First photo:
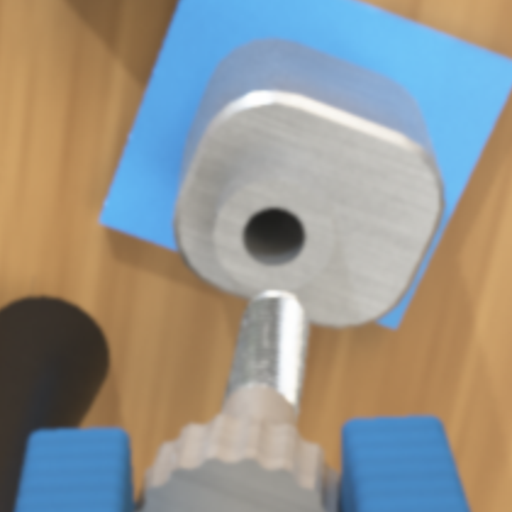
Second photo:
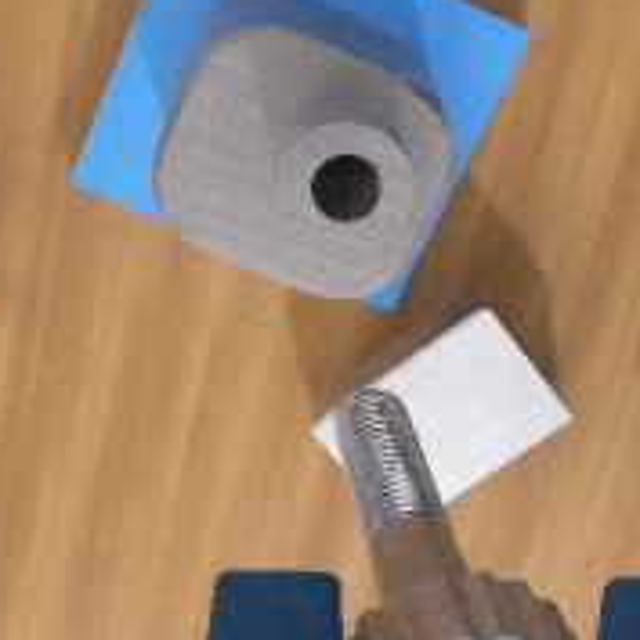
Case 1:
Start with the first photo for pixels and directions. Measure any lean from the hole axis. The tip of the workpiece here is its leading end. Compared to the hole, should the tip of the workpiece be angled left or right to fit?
Left.
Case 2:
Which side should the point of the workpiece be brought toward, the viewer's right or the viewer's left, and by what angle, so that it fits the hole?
The viewer's left, 4°
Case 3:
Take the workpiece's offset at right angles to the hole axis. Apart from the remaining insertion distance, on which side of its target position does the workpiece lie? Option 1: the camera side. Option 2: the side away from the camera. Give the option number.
1
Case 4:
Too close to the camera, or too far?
Too close.
